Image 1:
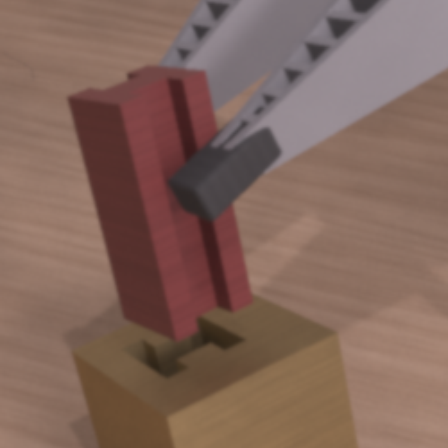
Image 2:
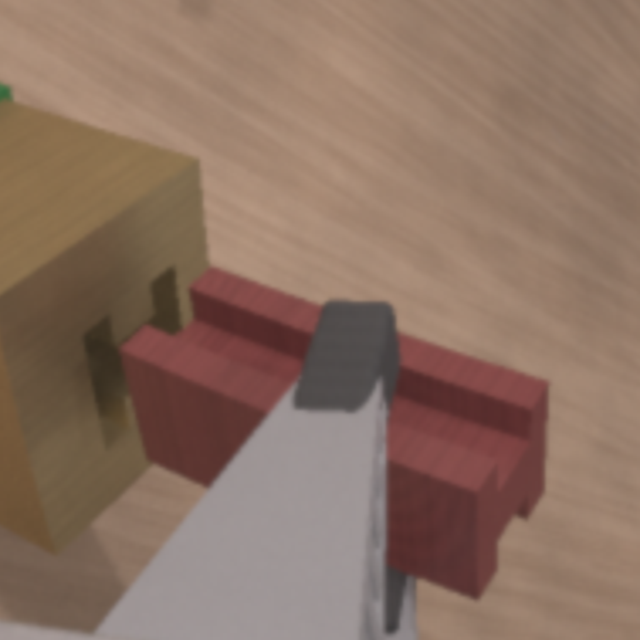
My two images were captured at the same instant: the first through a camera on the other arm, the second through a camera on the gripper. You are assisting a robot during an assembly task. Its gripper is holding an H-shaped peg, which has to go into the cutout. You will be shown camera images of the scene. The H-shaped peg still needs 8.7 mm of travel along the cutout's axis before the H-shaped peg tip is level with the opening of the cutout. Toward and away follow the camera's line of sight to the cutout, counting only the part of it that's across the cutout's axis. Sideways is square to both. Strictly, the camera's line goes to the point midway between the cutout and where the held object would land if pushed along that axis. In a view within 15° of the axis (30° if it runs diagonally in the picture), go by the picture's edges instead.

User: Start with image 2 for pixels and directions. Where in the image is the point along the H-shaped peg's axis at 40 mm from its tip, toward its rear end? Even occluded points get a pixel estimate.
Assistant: [439, 466]

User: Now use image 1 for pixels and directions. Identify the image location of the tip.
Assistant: [187, 310]

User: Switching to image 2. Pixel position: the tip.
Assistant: [178, 363]

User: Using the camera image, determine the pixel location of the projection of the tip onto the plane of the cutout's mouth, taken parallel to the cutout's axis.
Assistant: [129, 343]

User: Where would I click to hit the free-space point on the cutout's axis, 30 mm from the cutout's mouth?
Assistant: [317, 427]

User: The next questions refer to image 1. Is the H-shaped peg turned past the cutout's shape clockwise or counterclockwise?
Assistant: counterclockwise

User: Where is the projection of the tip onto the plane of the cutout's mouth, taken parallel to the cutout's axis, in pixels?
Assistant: [196, 346]

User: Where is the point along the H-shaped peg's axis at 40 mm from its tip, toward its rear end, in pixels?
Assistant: [145, 131]

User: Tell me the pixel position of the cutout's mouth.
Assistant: [182, 344]

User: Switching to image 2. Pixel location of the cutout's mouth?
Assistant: [139, 357]

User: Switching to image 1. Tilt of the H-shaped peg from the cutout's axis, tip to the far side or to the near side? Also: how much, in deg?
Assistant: Near side, 1°

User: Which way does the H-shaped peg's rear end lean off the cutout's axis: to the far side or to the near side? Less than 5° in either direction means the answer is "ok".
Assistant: ok

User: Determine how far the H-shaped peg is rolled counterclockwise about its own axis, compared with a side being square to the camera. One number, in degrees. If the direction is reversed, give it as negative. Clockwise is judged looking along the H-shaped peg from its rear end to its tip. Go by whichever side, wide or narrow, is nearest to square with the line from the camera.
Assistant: 31

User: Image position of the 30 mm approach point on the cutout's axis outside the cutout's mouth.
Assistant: [151, 218]

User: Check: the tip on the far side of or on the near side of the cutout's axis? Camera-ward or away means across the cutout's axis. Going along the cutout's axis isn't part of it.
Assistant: Near side

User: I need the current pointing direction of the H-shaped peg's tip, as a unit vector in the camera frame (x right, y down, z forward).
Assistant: [0.24, 0.89, 0.39]

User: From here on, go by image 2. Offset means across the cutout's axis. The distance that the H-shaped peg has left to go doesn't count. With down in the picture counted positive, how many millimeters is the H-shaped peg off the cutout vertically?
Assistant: -1.3 mm

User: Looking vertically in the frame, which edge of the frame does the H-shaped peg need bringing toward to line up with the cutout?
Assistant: The bottom edge

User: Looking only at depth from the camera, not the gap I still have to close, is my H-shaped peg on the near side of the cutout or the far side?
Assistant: It's on the near side.
